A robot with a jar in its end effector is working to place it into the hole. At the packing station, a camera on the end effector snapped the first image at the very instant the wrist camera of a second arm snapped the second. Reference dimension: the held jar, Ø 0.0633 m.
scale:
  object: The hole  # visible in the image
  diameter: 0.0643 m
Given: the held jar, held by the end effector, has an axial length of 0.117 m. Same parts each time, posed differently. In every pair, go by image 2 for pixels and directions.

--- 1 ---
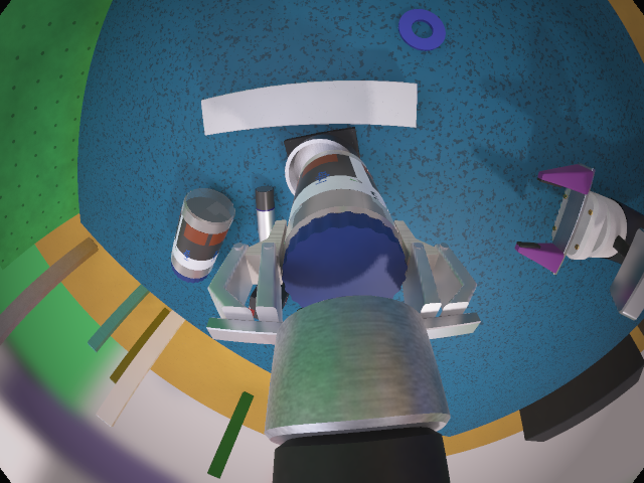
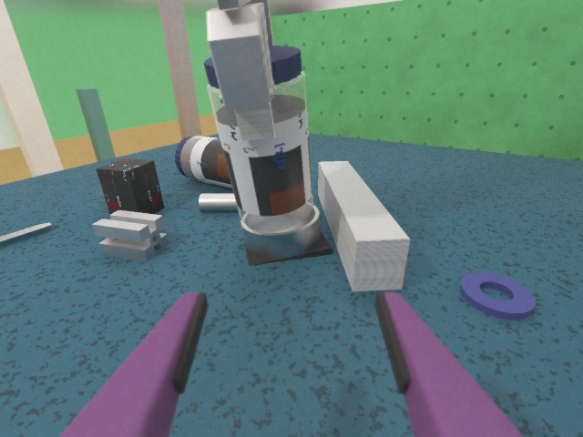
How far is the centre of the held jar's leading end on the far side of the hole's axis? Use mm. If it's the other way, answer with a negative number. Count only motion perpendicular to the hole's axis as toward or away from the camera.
-14
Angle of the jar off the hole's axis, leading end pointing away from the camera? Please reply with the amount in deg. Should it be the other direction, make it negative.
+11
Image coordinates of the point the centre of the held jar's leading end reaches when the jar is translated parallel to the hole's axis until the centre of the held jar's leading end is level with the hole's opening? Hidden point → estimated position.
(278, 222)

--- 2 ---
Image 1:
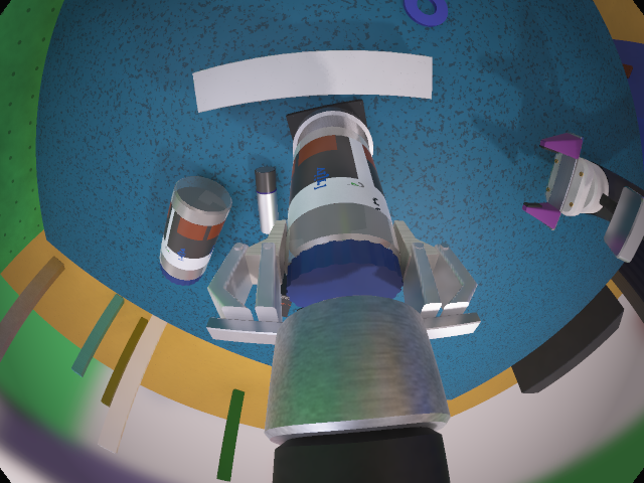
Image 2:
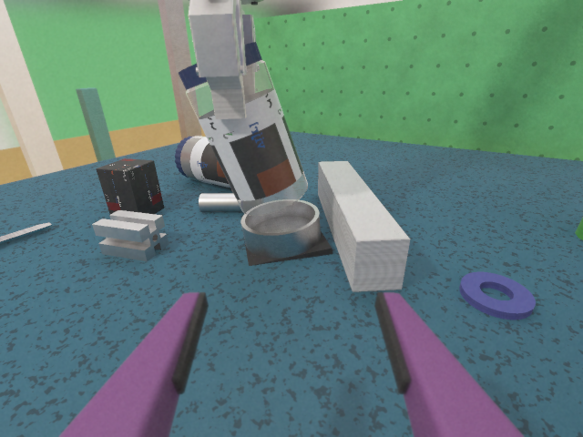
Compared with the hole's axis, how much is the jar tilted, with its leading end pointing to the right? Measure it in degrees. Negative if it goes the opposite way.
+13
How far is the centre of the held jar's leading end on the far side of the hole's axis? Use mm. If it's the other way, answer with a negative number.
+2
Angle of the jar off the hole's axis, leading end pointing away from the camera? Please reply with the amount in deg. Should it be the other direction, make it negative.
0
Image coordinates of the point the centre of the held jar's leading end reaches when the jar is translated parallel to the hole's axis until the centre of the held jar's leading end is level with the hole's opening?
(277, 214)

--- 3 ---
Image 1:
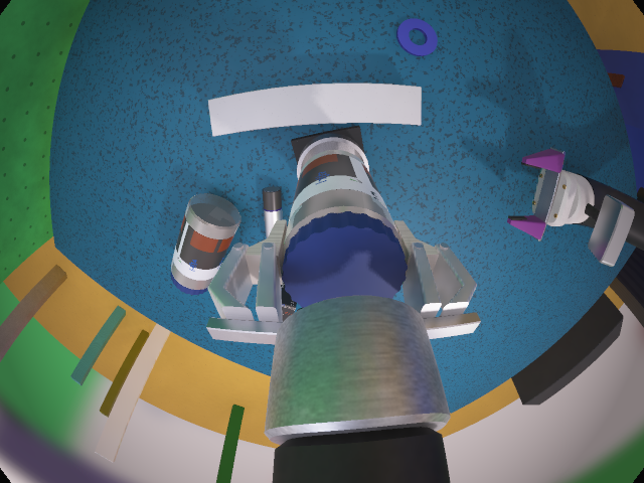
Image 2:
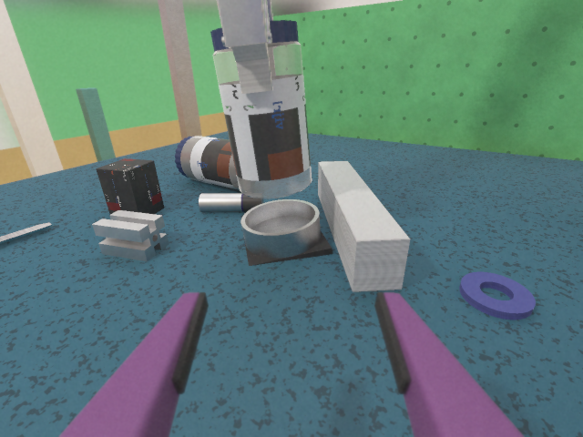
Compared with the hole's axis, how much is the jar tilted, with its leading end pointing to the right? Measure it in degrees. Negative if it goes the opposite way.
0
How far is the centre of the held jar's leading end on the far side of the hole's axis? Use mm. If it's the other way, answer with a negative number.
0
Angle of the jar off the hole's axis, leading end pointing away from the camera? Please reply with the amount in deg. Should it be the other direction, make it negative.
0
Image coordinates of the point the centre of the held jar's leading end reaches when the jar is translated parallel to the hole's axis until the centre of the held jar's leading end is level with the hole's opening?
(280, 215)

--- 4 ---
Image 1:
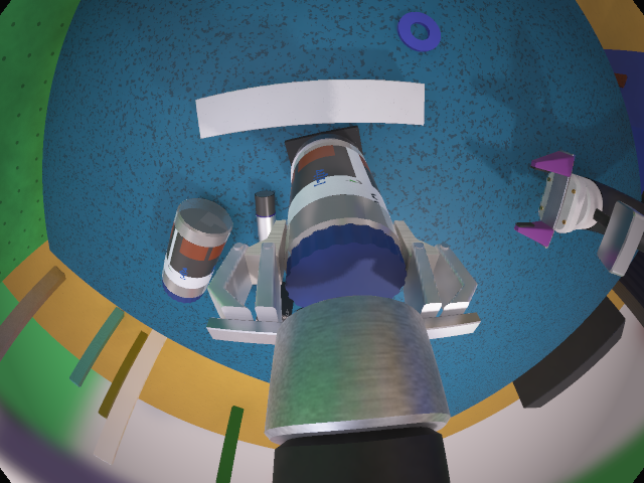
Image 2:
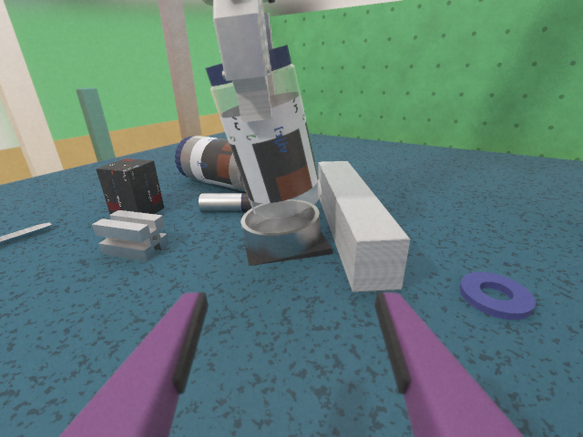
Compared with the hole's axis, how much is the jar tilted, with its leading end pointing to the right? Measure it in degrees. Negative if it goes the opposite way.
+8
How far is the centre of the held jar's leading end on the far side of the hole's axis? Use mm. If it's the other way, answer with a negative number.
-1
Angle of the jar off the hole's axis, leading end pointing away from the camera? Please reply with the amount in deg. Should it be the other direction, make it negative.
+2
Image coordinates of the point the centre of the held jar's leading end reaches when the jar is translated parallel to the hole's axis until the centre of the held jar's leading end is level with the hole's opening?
(288, 214)

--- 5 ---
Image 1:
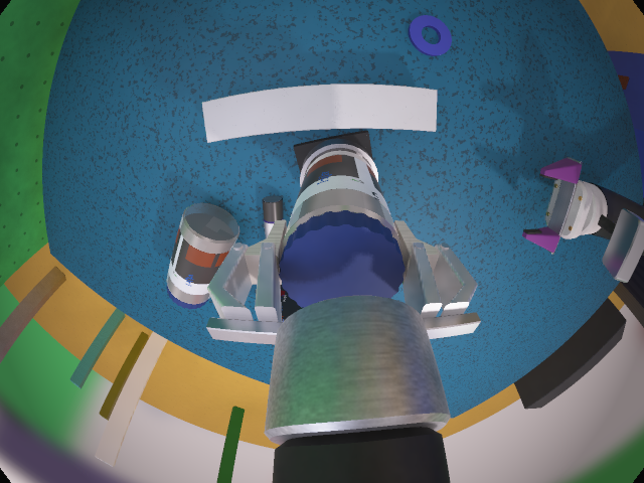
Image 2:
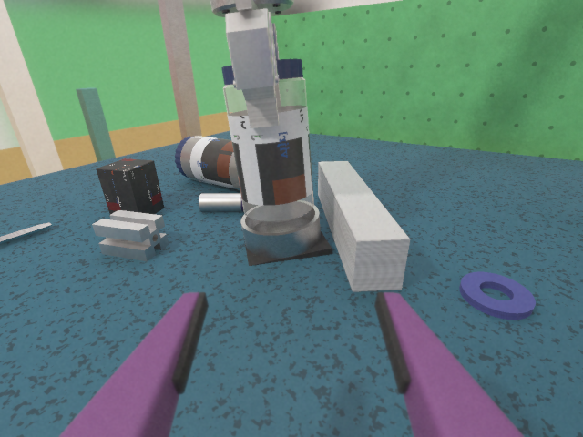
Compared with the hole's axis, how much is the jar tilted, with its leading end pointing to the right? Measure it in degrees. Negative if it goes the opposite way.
-1
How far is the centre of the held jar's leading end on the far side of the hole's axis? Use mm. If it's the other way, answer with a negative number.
0
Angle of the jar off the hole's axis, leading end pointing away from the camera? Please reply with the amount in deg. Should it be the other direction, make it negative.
-3
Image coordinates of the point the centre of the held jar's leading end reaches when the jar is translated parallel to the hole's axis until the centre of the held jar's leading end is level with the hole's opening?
(280, 215)

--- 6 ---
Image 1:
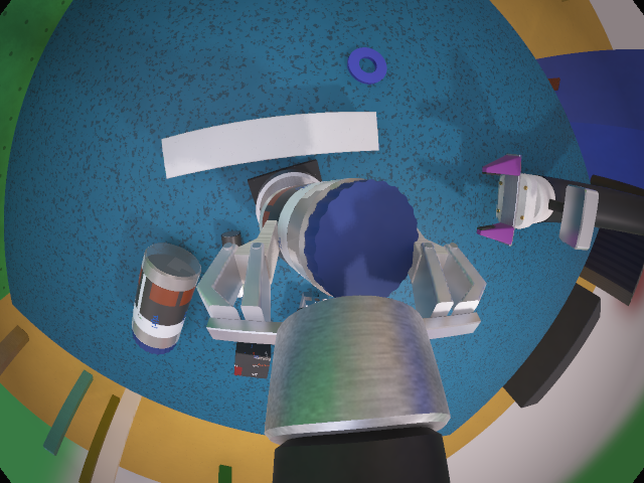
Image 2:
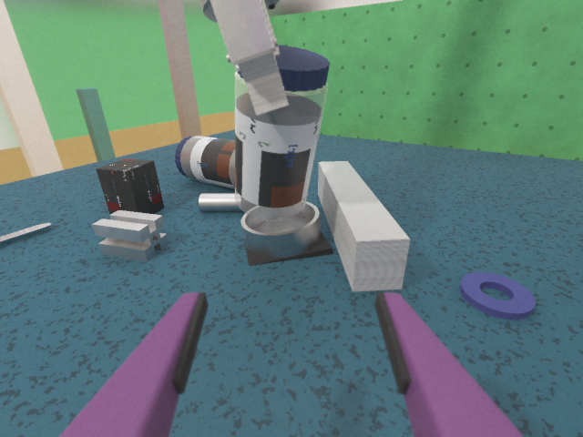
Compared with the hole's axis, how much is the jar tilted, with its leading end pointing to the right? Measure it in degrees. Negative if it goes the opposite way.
-11
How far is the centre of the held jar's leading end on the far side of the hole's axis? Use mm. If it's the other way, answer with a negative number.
+3
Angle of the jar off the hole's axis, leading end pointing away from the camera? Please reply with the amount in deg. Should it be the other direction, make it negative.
+15
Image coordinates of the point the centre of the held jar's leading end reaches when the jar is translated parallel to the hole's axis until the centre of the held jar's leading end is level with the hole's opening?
(273, 215)
